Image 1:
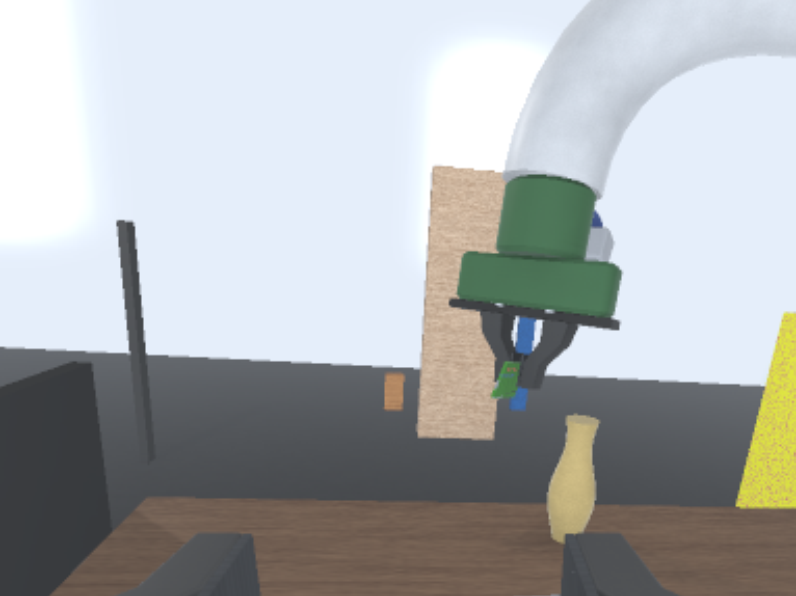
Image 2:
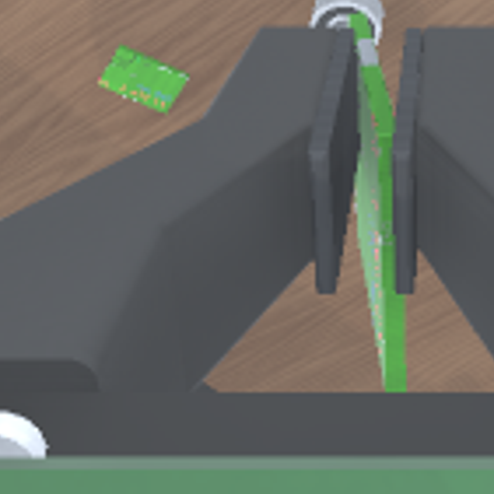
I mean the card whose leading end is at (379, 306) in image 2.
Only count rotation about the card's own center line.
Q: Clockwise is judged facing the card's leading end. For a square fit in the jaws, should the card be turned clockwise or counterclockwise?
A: Counterclockwise
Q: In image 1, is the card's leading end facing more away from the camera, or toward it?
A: Toward
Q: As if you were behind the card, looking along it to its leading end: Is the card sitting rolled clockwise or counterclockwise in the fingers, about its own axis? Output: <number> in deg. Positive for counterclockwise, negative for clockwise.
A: 14
